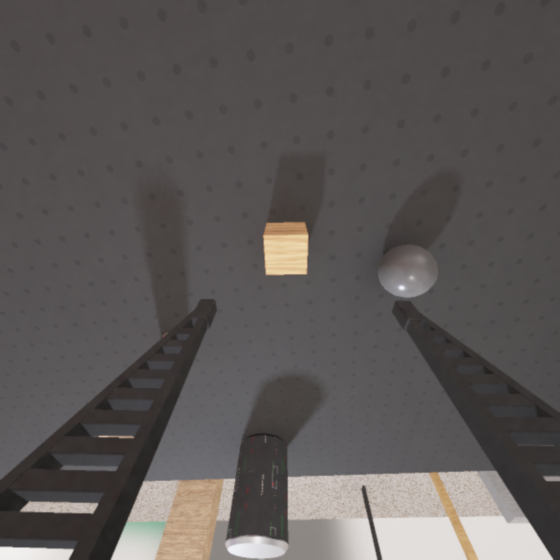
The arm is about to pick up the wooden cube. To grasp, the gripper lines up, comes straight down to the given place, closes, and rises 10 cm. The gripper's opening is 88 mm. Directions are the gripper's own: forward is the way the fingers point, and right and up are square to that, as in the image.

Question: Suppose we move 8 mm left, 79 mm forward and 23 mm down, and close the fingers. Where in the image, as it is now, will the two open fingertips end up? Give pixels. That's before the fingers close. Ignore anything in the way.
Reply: (234, 271) and (337, 272)

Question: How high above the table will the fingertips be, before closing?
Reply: 8 mm

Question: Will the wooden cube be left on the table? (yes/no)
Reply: yes
